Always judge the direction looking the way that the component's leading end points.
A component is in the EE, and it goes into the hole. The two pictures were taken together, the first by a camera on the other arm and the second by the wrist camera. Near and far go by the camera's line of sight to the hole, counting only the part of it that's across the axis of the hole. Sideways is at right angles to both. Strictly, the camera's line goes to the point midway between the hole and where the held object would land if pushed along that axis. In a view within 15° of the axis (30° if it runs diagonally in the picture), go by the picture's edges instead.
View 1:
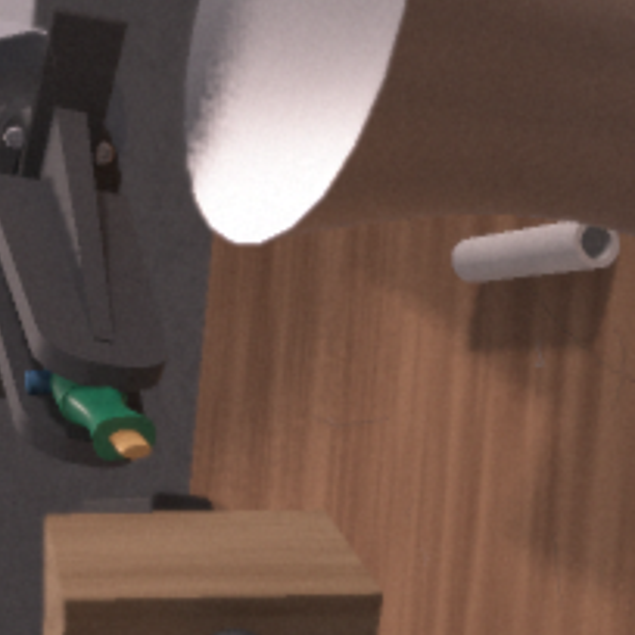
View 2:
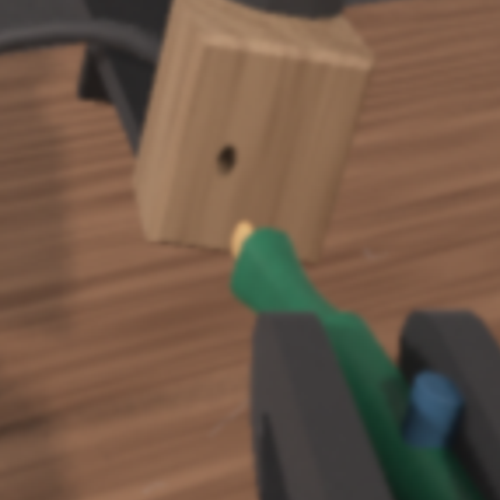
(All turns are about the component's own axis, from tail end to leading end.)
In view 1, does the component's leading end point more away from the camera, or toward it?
Toward

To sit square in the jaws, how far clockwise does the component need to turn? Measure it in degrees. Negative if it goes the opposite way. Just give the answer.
-15
